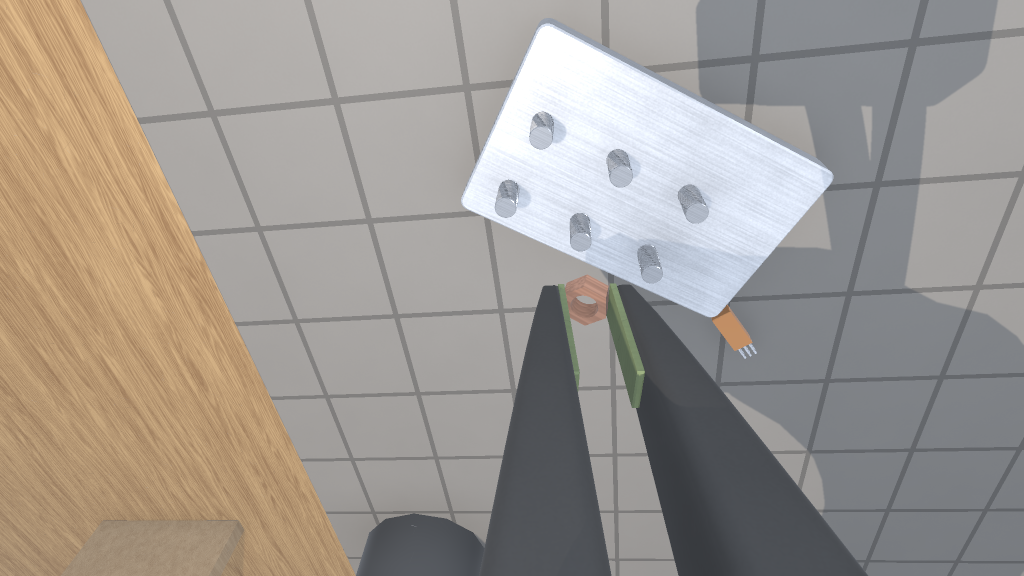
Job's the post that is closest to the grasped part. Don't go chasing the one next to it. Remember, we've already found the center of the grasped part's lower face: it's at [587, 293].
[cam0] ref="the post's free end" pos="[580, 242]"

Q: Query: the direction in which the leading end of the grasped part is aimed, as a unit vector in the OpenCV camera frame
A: [0.26, -0.59, 0.77]
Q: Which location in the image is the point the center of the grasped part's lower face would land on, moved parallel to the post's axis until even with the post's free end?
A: [584, 240]
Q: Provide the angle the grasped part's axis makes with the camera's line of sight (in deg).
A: 37.9
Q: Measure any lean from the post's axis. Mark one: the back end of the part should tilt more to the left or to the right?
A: right
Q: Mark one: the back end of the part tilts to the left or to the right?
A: left
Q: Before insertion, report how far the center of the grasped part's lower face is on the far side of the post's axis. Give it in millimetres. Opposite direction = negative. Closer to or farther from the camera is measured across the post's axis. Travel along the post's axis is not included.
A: -0.8
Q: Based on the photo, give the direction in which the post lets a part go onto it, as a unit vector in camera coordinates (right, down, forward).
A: [0.08, -0.55, 0.83]
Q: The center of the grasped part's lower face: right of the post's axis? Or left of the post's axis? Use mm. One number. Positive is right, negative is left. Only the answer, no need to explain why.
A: 1.3
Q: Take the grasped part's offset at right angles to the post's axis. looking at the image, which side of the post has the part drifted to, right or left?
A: right
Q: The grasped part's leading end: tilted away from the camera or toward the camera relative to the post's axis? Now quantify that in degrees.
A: 2.4° toward
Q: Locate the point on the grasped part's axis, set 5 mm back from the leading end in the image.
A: [585, 303]
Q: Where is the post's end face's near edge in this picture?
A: [580, 233]
